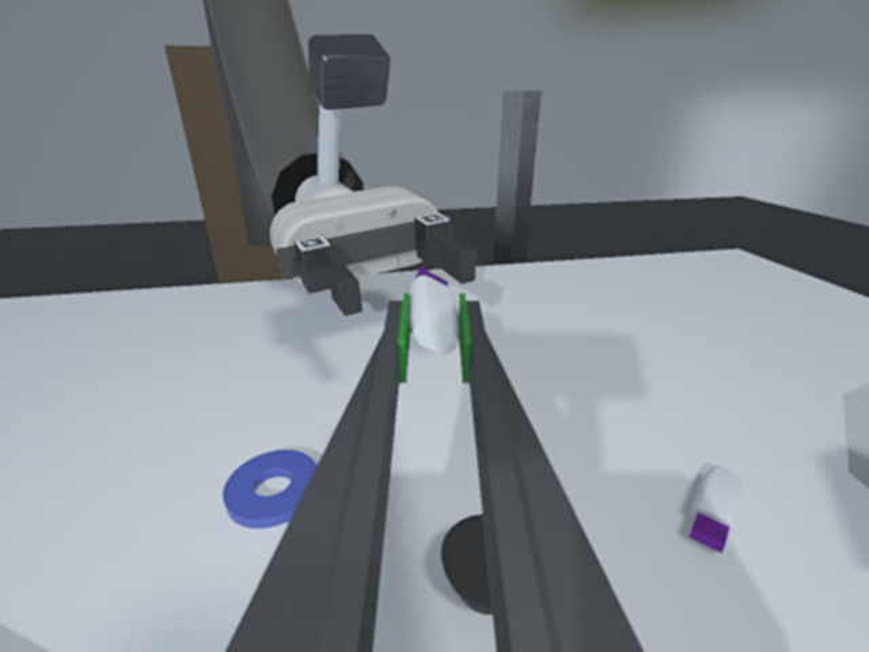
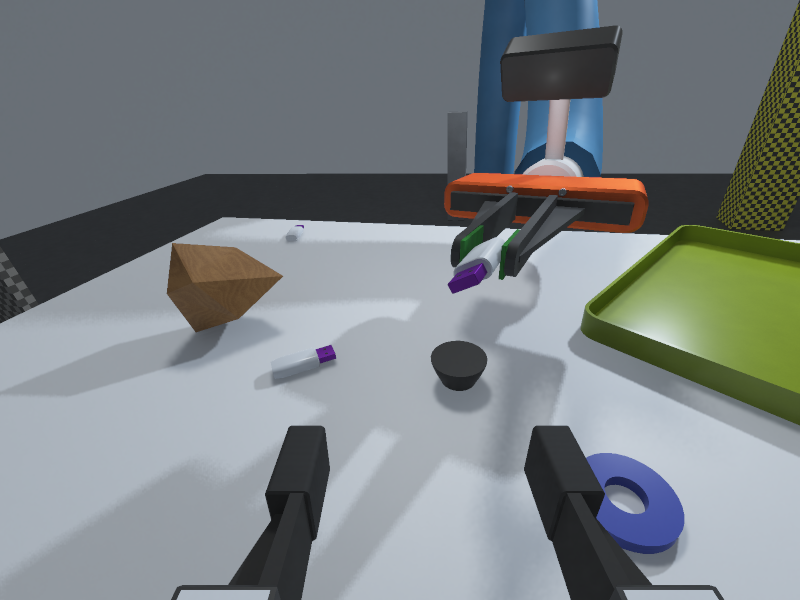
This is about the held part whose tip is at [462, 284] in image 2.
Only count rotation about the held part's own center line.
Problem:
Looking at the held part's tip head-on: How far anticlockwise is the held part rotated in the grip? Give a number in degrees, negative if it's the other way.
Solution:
+30
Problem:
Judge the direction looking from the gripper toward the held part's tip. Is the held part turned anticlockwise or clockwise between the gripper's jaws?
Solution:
Clockwise
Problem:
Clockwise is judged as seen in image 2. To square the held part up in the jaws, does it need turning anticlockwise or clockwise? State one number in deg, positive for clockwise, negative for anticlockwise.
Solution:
+30
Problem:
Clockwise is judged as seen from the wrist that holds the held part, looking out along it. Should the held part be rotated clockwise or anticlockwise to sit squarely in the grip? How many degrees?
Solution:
Anticlockwise, 30°
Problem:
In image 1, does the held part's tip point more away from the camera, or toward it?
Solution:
Away
